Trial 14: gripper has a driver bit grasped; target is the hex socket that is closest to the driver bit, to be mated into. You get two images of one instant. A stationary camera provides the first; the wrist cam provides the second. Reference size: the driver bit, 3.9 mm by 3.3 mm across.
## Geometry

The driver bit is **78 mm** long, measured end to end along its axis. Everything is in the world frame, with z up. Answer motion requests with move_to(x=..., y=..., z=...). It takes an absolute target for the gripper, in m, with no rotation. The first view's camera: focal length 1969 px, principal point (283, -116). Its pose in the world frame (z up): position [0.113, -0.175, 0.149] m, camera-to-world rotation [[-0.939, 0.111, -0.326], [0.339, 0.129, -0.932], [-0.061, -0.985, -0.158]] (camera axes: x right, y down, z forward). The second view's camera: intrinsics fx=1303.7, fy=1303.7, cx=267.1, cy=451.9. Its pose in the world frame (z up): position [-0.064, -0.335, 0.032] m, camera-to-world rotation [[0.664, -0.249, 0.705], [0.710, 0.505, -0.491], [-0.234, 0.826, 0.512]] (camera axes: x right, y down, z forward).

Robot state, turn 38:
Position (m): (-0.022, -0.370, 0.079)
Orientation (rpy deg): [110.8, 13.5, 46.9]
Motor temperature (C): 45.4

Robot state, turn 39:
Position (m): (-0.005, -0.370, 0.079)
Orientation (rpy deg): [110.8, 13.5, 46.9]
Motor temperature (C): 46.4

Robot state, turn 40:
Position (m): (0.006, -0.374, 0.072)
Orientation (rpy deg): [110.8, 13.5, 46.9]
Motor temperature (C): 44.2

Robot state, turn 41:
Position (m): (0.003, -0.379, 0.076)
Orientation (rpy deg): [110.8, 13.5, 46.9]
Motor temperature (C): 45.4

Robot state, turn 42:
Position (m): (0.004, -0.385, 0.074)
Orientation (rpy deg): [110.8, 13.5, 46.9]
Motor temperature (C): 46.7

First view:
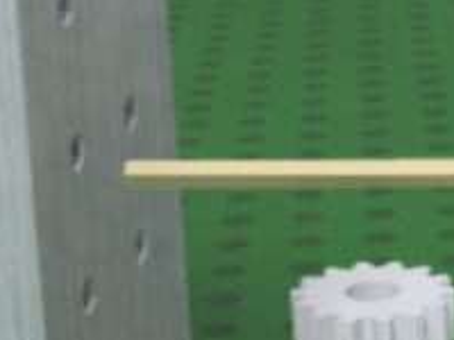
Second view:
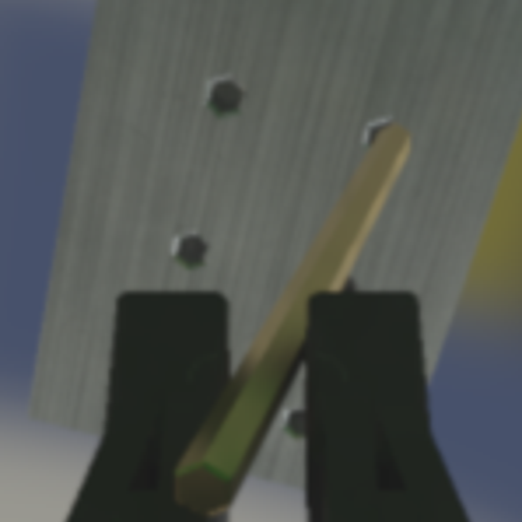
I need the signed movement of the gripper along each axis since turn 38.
(0.026, -0.015, -0.005)
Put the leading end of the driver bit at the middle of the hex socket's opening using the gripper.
move_to(x=0.009, y=-0.390, z=0.076)
